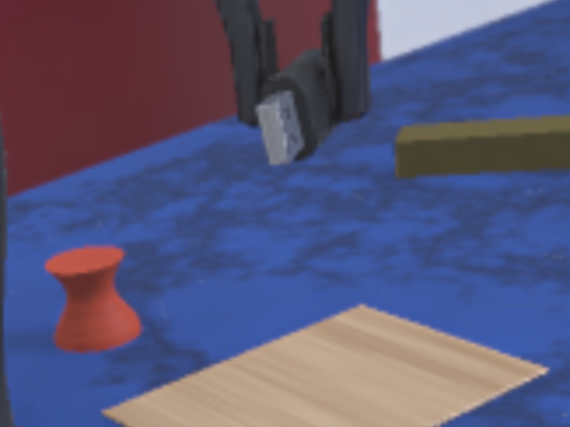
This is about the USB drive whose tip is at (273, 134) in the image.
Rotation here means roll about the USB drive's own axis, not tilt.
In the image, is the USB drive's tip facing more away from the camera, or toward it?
toward
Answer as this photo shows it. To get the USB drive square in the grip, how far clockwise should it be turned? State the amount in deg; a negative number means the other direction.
8
